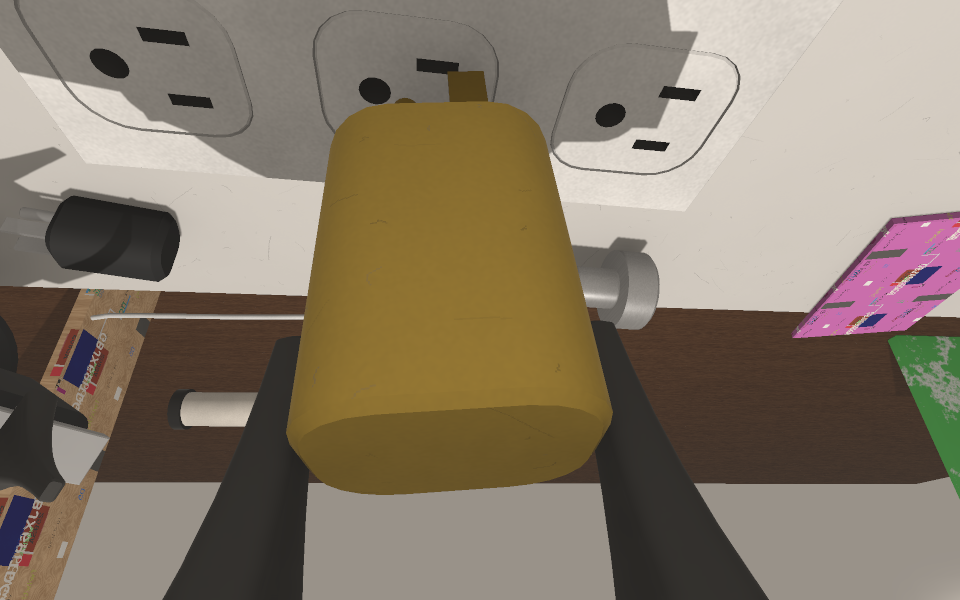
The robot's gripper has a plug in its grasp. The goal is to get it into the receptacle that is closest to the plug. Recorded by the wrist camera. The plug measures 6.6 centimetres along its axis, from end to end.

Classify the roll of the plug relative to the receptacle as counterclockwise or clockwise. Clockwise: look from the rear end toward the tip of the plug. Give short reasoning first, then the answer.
Across its tip, its midline runs from [393, 108] to [481, 106]
Matched to the receptacle, that would run from [392, 104] to [481, 110]
So it's rolled about 6° counterclockwise
Answer: Counterclockwise
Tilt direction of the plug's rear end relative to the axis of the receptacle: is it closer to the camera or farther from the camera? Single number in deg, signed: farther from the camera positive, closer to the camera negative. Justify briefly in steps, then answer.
Tip at [437, 107]
50 mm back along its center line: [448, 335]
If it were straight, that would be at [427, 356]
The difference has a component of 19.5 px closer to the camera
At about 3.19 px/mm, that's 19.5 / 3.19 = 6.1 mm
Its rear end leans asin(6.1 / 50) = 7° that way, so its tip points farther from the camera
Answer: -7
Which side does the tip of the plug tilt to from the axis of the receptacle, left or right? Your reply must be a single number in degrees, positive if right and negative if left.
-3
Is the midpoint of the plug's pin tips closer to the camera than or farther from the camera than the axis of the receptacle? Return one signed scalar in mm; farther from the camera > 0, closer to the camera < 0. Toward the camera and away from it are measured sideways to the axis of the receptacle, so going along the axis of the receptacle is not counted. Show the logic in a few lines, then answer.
Tip at [437, 107], receptacle at [407, 94]
Gap along the axis ≈ 1.4 mm
Pushed straight in, it lands at [438, 102]
Its miss has a component of 4.1 px farther from the camera
Scale that way ≈ 4.51 px/mm
Offset = 4.1 / 4.51 = 0.9 mm
Answer: 0.9
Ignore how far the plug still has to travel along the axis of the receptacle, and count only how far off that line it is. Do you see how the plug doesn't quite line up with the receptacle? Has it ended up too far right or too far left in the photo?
It's ended up too far right.
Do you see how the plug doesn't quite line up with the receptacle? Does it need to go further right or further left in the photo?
It needs to go further left.
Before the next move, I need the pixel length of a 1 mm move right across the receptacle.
5.5
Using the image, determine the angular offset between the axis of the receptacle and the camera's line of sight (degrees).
39
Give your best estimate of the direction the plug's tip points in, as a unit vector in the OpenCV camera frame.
[-0.08, -0.80, 0.59]
